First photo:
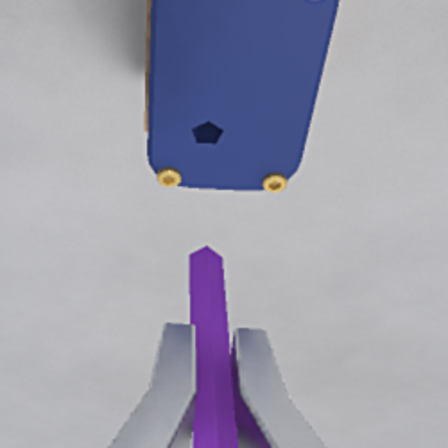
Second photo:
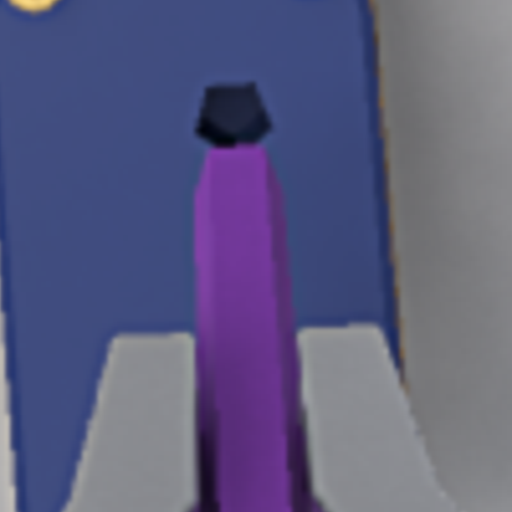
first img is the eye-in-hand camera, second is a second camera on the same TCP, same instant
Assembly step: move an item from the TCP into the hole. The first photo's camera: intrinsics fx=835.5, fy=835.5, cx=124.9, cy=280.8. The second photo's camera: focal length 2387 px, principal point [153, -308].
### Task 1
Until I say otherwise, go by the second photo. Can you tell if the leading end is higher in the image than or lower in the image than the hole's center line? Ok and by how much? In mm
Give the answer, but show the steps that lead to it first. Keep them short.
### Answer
Leading end at [238, 180], hole at [233, 118]
Gap along the axis ≈ 36.3 mm
Pushed straight in, it lands at [233, 118]
Its miss has a component of 0.1 px toward the bottom of the picture
Scale that way ≈ 11.0 px/mm
Offset = 0.1 / 11.0 = 0.0 mm
=> 0.0 mm

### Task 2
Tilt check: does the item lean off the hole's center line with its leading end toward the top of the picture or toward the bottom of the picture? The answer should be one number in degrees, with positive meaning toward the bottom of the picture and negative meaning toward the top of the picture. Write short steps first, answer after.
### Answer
Leading end at [238, 180]
30 mm back along its center line: [249, 411]
If it were straight, that would be at [244, 254]
The difference has a component of 162.8 px toward the bottom of the picture
At about 15.78 px/mm, that's 162.8 / 15.78 = 10.3 mm
Its rear end leans asin(10.3 / 30) = 20° that way, so its leading end points toward the top of the picture
=> -20

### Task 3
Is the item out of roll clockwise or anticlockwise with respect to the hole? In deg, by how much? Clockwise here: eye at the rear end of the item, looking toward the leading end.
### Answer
2° clockwise

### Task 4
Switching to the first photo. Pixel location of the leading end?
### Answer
[205, 260]

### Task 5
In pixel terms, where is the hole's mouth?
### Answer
[207, 133]

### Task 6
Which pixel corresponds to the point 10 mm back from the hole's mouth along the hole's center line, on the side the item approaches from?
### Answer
[206, 165]

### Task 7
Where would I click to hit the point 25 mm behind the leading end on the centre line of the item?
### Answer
[208, 336]

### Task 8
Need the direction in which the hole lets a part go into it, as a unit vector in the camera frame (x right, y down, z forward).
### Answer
[0.07, -0.81, 0.59]

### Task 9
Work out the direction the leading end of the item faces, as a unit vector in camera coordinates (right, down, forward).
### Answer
[0.05, -0.55, 0.83]

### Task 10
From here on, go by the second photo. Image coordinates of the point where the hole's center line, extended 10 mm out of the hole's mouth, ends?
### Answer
[234, 133]

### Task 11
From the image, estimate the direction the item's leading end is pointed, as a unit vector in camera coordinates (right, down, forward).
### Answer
[0.01, -0.30, 0.95]

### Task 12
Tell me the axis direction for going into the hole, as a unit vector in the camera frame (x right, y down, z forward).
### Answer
[0.02, 0.05, 1.00]

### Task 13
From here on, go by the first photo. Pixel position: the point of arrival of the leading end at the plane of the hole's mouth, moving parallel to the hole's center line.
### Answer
[207, 133]

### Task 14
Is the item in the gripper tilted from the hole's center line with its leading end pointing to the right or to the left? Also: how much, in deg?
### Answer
2° left

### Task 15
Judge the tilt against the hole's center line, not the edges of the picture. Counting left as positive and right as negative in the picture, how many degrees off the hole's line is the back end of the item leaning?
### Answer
-2°
